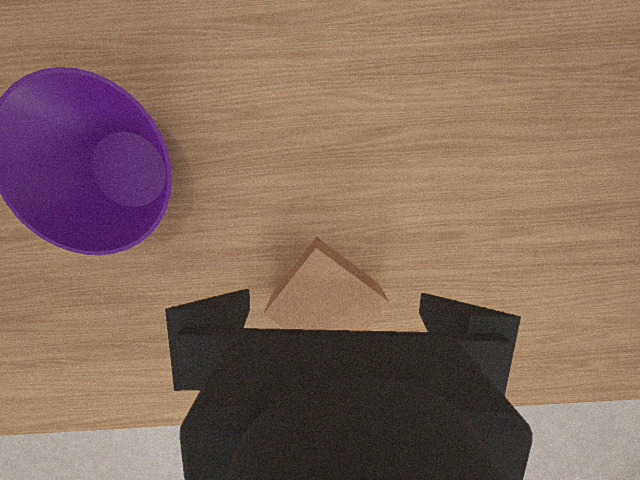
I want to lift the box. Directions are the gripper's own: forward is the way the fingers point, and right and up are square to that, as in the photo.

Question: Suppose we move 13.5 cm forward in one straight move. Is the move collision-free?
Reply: Yes
